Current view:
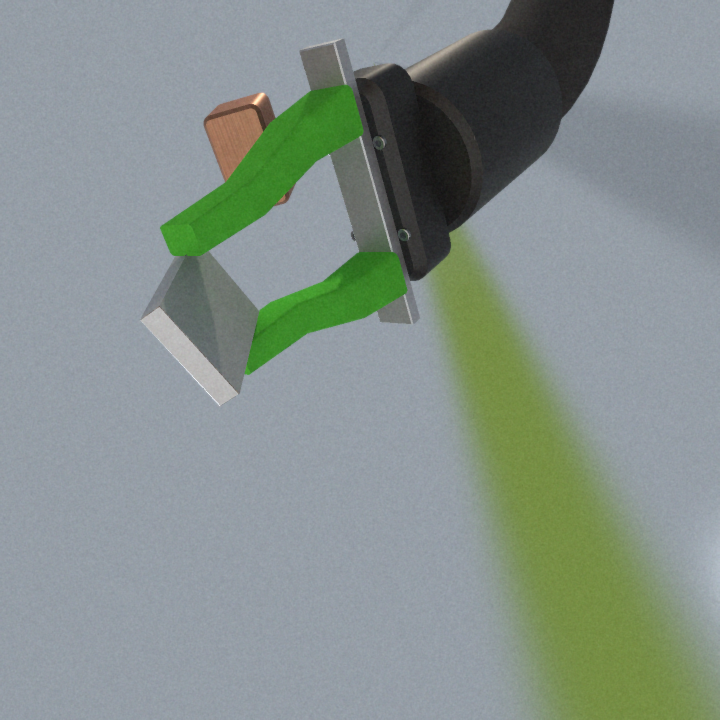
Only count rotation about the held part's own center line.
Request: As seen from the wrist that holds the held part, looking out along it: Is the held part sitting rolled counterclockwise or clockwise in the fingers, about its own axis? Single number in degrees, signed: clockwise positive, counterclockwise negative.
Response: 19
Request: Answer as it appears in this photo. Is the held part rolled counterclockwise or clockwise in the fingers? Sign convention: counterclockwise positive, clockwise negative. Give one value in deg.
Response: 19
